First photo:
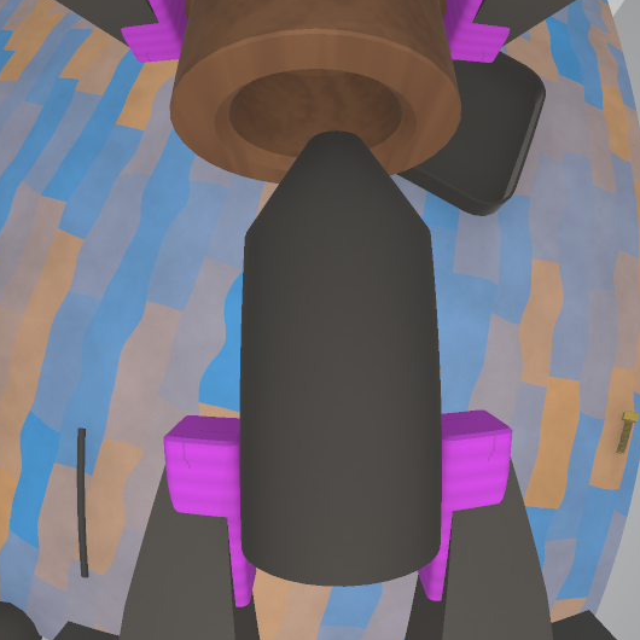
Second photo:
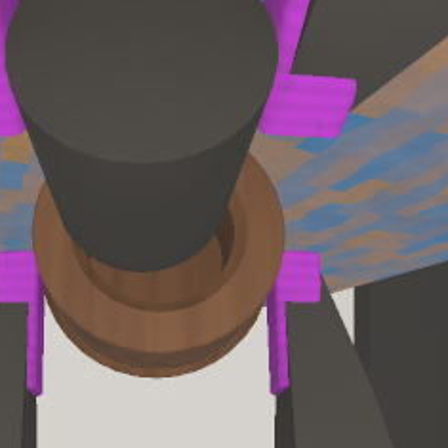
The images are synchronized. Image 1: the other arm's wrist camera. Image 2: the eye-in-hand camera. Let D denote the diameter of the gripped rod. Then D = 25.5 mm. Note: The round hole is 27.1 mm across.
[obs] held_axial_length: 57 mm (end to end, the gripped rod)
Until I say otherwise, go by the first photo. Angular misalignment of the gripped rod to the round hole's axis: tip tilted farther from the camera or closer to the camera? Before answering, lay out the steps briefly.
Tip at (335, 145)
50 mm back along its center line: (341, 498)
If it were straight, that would be at (338, 494)
The difference has a component of 4.6 px closer to the camera
At about 2.27 px/mm, that's 4.6 / 2.27 = 2.0 mm
Its back end leans asin(2.0 / 50) = 2° that way, so its tip points farther from the camera
Answer: Farther

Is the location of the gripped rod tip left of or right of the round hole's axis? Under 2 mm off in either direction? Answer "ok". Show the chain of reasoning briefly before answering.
Tip at (335, 145), round hole at (315, 131)
Gap along the axis ≈ 2.6 mm
Pushed straight in, it lands at (335, 131)
Its miss has a component of 19.5 px right
Scale that way ≈ 6.49 px/mm
Offset = 19.5 / 6.49 = 3.0 mm
Answer: Right

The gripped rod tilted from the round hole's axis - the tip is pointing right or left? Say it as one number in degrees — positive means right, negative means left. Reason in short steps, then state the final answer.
Tip at (335, 145)
50 mm back along its center line: (341, 498)
If it were straight, that would be at (338, 494)
The difference has a component of 2.4 px right
At about 7.7 px/mm, that's 2.4 / 7.7 = 0.3 mm
Its back end leans asin(0.3 / 50) = 0° that way
Answer: 0
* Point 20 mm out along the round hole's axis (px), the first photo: (315, 258)
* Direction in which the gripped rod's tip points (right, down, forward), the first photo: [-0.01, -0.94, 0.35]
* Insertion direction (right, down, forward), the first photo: [0.00, -0.95, 0.31]
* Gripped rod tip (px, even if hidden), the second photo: (141, 221)
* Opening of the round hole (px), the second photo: (159, 225)
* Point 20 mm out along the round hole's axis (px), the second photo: (162, 180)
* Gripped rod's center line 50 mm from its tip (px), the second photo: (141, 75)
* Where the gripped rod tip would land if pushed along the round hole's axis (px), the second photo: (141, 226)

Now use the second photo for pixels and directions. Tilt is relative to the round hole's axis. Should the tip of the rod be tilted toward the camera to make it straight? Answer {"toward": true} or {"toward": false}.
{"toward": true}

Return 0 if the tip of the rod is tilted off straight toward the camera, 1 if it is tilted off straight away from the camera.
1
